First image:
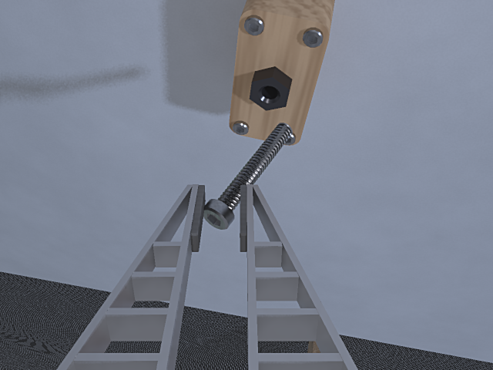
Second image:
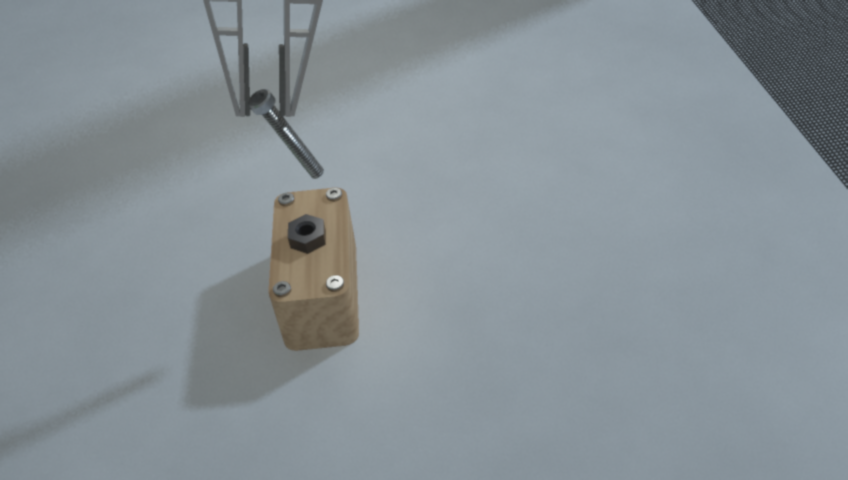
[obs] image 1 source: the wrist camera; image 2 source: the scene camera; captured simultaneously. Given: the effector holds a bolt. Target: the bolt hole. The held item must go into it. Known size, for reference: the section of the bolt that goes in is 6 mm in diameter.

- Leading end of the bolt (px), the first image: (285, 128)
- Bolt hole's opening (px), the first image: (269, 94)
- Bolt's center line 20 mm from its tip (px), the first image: (254, 168)
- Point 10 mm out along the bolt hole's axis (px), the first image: (264, 112)
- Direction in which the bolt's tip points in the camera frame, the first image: [0.53, -0.68, 0.51]
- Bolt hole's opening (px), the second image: (305, 228)
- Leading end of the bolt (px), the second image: (317, 173)
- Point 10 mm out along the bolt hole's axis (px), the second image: (301, 210)
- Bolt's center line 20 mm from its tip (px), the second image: (291, 139)
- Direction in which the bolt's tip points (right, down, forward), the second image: [0.40, 0.57, 0.72]
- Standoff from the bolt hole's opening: 22.7 mm
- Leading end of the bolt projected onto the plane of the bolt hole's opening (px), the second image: (326, 214)
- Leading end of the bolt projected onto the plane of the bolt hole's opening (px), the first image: (294, 85)
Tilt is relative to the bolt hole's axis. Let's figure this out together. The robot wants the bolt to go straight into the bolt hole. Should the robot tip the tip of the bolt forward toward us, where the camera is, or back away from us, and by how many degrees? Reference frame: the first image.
Back away from us, 4 degrees.
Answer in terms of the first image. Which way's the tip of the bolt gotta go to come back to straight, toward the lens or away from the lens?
Away
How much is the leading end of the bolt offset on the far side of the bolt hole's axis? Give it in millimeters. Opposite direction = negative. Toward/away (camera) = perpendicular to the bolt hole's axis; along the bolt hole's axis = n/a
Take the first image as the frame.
-6.8
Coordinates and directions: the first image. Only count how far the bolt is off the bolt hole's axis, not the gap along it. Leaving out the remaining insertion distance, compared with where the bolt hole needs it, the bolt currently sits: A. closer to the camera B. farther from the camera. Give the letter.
A
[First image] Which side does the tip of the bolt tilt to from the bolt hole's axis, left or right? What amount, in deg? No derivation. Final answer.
20° right
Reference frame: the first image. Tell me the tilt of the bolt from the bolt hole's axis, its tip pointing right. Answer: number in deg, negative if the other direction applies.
20
